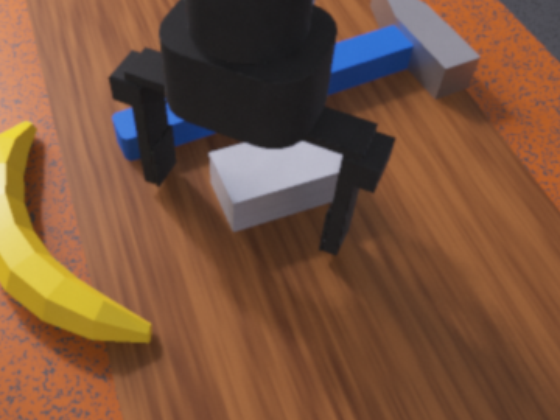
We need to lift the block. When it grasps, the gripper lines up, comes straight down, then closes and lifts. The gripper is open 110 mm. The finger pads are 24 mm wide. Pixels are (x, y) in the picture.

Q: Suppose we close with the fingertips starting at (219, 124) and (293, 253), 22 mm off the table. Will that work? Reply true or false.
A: true
